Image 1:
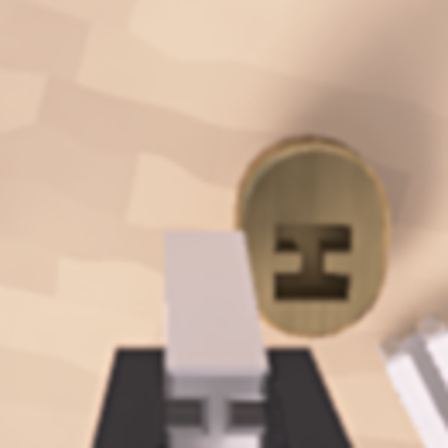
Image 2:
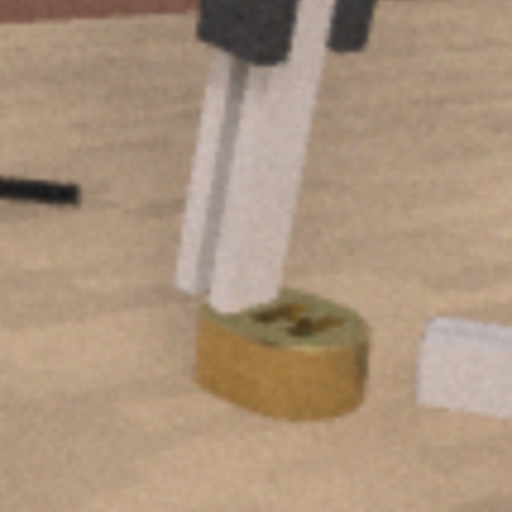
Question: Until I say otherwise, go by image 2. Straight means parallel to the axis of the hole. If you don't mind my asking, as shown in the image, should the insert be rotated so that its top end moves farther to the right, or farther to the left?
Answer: Its top end should move 5.6° farther to the left.
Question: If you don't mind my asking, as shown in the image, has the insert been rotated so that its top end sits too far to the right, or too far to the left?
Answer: Its top end sits 5.6° too far to the right.
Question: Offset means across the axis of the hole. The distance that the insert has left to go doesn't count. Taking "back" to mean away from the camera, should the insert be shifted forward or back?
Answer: back
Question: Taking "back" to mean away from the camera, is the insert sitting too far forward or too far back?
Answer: too far forward
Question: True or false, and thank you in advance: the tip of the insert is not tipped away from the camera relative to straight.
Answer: False
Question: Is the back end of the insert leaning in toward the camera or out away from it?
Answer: toward
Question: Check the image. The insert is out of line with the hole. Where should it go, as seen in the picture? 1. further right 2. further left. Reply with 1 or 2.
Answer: 1
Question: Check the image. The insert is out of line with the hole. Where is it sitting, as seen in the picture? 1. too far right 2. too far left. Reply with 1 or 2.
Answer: 2
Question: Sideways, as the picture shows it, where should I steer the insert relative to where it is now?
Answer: Further right
